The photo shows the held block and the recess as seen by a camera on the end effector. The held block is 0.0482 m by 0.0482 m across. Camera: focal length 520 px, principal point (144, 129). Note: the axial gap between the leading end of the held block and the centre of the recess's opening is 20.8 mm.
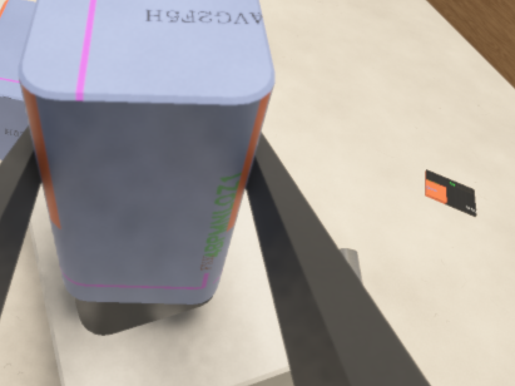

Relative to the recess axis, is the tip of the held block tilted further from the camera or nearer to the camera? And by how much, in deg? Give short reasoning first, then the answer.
If it were straight, the held block would be seen about 31° from end-on
It's seen about 31° from end-on
Its rear end leans 31 - 31 = 0°
Answer: 0°

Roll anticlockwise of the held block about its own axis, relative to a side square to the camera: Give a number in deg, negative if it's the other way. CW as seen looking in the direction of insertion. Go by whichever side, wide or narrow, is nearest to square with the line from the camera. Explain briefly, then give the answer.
Across its tip, its midline runs from (71, 231) to (212, 235)
Square to the camera, that would run from (71, 231) to (212, 235)
So it's rolled about 0°
Answer: 0

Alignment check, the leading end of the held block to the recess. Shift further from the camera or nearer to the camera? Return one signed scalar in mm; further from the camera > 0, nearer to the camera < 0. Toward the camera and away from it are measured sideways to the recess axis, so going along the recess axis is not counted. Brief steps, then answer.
Tip at (142, 233), recess at (135, 256)
Gap along the axis ≈ 20.8 mm
Pushed straight in, it lands at (141, 263)
Its miss has a component of 6.5 px nearer to the camera
Scale that way ≈ 2.53 px/mm
Offset = 6.5 / 2.53 = 2.6 mm
Answer: +2.6

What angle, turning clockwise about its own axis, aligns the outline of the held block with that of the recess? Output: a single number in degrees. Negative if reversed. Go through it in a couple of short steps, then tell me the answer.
Across its tip, its midline runs from (71, 231) to (212, 235)
Matched to the recess, that would run from (73, 252) to (207, 215)
So it's rolled about 19° clockwise
Answer: -19

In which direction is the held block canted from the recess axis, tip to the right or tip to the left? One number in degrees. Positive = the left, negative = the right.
0

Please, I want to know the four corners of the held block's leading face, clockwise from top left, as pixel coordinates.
(79, 175), (208, 178), (217, 303), (63, 299)

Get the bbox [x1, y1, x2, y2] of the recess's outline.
[54, 187, 224, 343]

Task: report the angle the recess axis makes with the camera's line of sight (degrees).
28

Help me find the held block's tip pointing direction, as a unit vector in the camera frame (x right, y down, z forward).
[-0.02, 0.67, 0.74]

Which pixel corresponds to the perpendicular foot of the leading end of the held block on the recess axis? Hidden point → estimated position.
(135, 226)
